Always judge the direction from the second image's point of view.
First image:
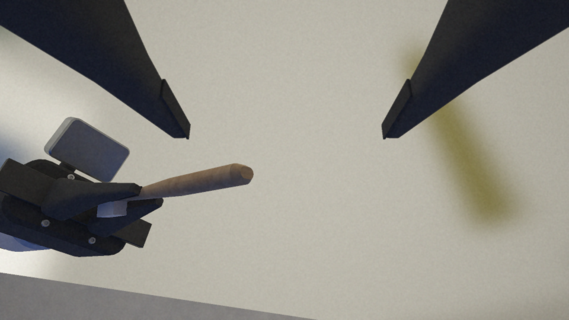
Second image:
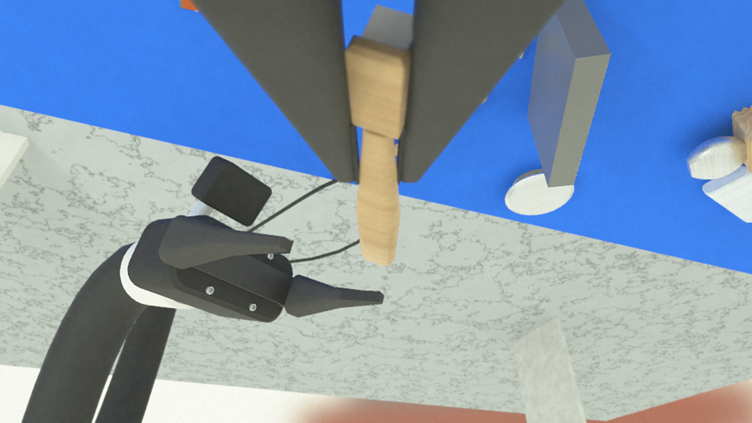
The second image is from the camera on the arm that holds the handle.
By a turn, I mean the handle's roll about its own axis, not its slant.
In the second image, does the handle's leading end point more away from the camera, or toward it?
Away

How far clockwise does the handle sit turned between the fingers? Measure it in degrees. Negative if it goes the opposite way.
20.9
